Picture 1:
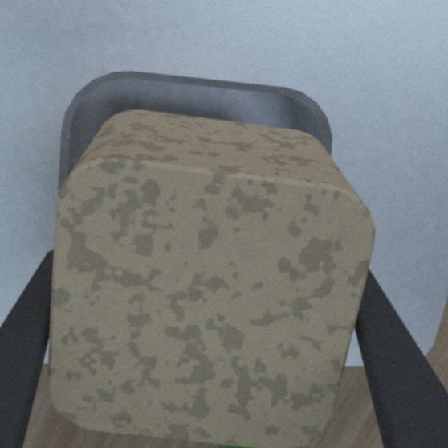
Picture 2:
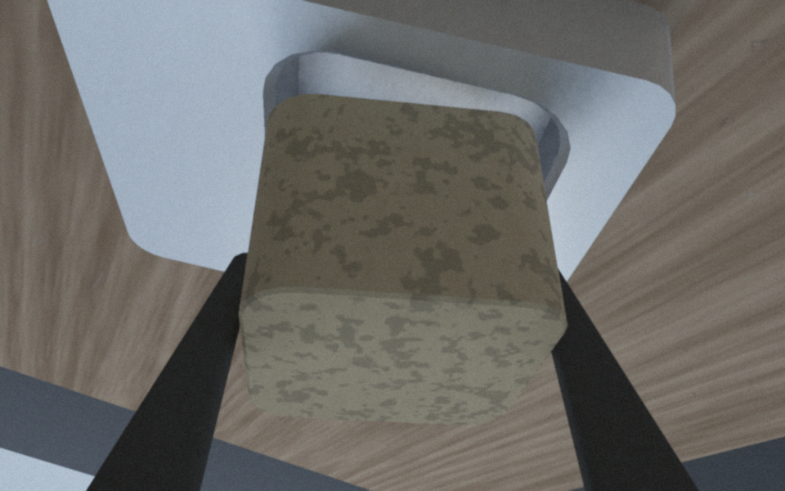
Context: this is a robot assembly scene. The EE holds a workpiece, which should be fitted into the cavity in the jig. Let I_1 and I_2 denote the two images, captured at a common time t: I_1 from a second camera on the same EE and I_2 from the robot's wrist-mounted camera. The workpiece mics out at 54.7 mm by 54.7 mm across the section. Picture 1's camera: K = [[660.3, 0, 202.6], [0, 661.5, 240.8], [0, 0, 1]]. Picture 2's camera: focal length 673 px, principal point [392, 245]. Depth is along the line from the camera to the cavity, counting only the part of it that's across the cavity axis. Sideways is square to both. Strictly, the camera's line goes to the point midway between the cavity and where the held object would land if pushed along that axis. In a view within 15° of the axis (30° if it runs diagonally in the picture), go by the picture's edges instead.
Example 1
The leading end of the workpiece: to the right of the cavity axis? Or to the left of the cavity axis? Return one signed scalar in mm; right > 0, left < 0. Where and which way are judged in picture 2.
-1.9
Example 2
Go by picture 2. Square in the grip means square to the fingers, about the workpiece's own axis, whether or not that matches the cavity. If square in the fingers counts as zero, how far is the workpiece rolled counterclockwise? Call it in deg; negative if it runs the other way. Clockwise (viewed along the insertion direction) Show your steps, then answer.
Across its leading end, its midline runs from [271, 180] to [508, 200]
Square in the fingers, that would run from [273, 190] to [511, 190]
So it's rolled about 7° clockwise
Answer: -7
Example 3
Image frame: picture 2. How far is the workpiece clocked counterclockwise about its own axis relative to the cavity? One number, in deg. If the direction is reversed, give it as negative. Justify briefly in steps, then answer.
Across its leading end, its midline runs from [271, 180] to [508, 200]
Matched to the cavity, that would run from [271, 180] to [508, 200]
So it's rolled about 0°
Answer: 0
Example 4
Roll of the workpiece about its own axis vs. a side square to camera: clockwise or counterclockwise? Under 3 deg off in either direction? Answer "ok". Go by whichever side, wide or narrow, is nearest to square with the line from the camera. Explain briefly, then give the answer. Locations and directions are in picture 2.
Across its leading end, its midline runs from [271, 180] to [508, 200]
Square to the camera, that would run from [273, 190] to [511, 190]
So it's rolled about 7° clockwise
Answer: clockwise
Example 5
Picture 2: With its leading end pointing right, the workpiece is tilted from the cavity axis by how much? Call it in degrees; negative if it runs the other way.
-11
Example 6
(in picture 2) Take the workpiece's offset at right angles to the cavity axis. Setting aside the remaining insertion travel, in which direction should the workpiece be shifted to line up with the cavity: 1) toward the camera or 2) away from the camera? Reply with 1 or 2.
2
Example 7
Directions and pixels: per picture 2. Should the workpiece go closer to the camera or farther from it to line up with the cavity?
Farther
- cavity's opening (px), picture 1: [193, 214]
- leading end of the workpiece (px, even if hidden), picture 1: [203, 232]
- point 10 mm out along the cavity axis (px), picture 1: [200, 228]
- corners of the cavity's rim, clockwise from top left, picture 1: [73, 73], [334, 100], [289, 327], [59, 322]
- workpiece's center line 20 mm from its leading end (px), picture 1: [203, 265]
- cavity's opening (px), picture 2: [402, 181]
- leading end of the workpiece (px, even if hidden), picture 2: [392, 190]
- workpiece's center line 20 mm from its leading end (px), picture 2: [392, 265]
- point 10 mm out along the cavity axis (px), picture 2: [394, 215]
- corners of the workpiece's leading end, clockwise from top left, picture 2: [269, 89], [544, 115], [480, 263], [273, 248]
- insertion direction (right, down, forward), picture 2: [0.19, -0.80, 0.56]
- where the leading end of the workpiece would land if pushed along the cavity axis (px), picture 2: [396, 172]
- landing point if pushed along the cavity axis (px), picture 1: [199, 224]
